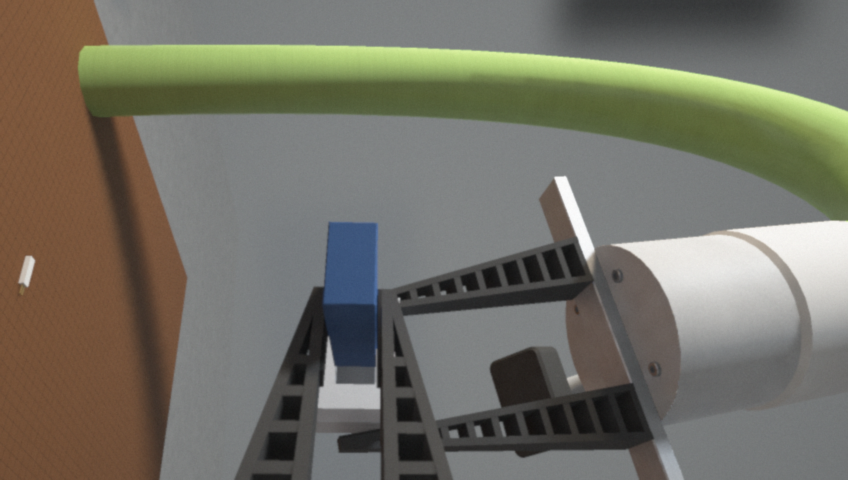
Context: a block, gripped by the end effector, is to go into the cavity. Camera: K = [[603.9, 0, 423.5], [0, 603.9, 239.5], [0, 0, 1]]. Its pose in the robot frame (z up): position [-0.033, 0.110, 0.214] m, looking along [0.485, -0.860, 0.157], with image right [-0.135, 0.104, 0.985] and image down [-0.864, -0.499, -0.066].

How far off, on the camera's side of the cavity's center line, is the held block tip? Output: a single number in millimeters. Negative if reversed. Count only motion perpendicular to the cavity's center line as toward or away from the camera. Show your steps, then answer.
Tip at (356, 331), cavity at (356, 350)
Gap along the axis ≈ 18.6 mm
Pushed straight in, it lands at (356, 356)
Its miss has a component of 6.0 px toward the camera
Scale that way ≈ 3.45 px/mm
Offset = 6.0 / 3.45 = 1.7 mm
Answer: 1.7
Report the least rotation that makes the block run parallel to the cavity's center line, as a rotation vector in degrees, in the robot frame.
[2, 0, 0]
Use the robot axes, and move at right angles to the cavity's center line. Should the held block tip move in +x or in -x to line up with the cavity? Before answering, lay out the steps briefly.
Move right ≈ 0.0 mm, along [-0.11, 0.00, 0.99]
Move away from the camera ≈ 1.8 mm, along [0.99, 0.00, 0.11]
x: 0.0 × -0.11 + 1.8 × 0.99 = 1.8 mm
Answer: +x
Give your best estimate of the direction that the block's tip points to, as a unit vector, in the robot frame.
[0.01, -1.00, 0.04]
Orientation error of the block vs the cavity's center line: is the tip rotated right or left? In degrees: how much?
Right, 2°
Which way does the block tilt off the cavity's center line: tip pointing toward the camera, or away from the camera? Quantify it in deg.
Away, 1°
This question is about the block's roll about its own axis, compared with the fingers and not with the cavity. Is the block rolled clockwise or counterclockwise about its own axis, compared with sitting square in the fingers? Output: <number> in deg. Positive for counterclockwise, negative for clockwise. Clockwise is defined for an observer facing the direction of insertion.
0
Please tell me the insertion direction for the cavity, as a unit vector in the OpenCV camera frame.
[-0.11, 0.50, 0.86]
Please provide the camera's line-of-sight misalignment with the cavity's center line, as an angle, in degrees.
20°
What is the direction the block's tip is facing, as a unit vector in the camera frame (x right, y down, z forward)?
[-0.07, 0.49, 0.87]
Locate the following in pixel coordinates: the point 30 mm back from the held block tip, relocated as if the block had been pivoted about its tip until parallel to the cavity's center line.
(358, 278)
